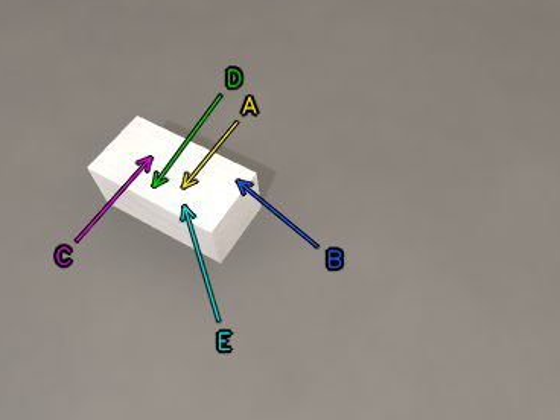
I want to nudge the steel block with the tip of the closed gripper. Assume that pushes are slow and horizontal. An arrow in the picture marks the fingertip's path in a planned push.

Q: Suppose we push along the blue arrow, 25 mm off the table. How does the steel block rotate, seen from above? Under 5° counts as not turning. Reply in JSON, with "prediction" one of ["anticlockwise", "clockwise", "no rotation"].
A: {"prediction": "anticlockwise"}
